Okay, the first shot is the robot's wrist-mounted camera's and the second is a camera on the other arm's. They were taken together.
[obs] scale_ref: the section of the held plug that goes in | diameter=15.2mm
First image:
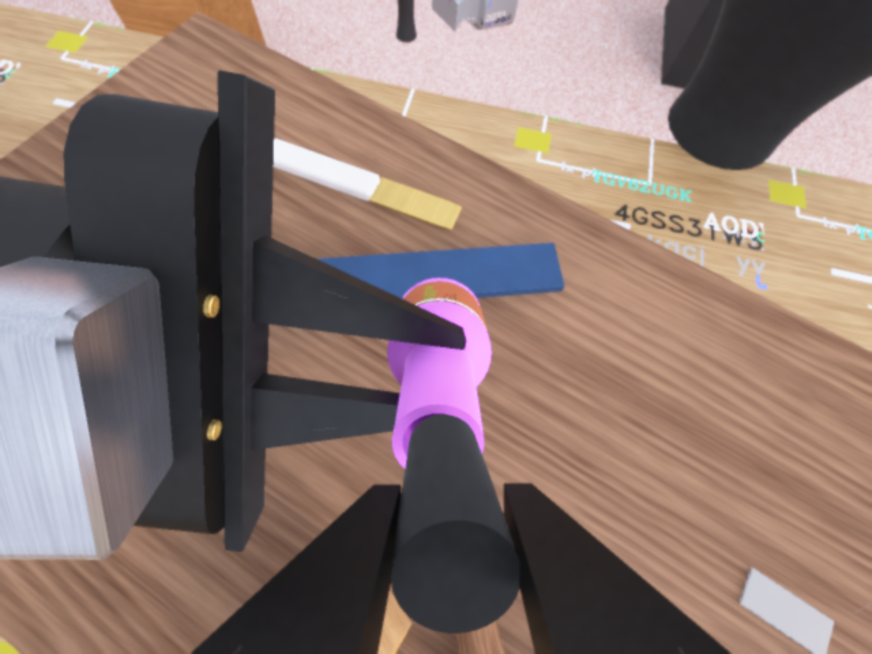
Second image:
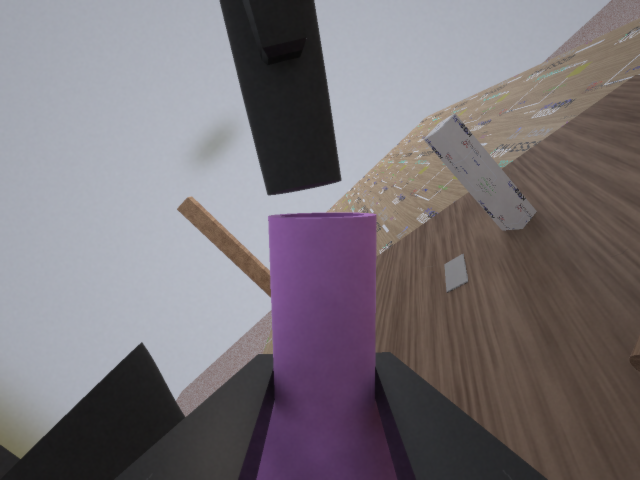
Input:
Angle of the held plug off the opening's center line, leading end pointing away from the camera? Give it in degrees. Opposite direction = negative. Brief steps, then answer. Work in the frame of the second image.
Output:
If it were straight, the held plug would be seen about 92° from end-on
It's seen about 93° from end-on
Its tail end leans 93 - 92 = 1° farther from the camera, so its leading end points closer to the camera
So: -1
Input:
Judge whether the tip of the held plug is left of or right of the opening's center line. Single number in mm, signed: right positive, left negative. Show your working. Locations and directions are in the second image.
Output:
Leading end at (304, 187), opening at (322, 214)
Gap along the axis ≈ 5.0 mm
Pushed straight in, it lands at (305, 215)
Its miss has a component of 17.0 px left
Scale that way ≈ 5.38 px/mm
Offset = 17.0 / 5.38 = 3.2 mm
So: -3.2
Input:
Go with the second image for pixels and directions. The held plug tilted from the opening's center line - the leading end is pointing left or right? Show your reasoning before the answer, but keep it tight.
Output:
Leading end at (304, 187)
20 mm back along its center line: (282, 75)
If it were straight, that would be at (302, 72)
The difference has a component of 20.1 px left
At about 5.67 px/mm, that's 20.1 / 5.67 = 3.5 mm
Its tail end leans asin(3.5 / 20) = 10° that way, so its leading end points right
So: right
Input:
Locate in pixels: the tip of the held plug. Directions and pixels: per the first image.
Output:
(442, 446)
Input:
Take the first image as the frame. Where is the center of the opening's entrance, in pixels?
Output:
(438, 444)
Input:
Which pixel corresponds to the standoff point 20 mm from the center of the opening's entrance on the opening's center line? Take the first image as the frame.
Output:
(437, 514)
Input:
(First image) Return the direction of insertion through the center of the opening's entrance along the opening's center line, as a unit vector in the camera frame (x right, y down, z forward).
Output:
[0.02, -0.37, 0.93]
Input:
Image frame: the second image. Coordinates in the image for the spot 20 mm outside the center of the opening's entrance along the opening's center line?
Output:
(320, 101)
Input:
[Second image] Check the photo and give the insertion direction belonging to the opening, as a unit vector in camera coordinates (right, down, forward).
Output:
[0.02, 0.99, 0.13]
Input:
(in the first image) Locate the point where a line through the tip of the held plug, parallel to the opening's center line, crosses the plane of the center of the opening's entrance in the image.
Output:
(442, 432)
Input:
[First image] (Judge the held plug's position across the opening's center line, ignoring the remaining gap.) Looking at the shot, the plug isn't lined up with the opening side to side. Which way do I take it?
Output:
Left
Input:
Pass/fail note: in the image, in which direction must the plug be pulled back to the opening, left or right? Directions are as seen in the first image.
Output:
Left
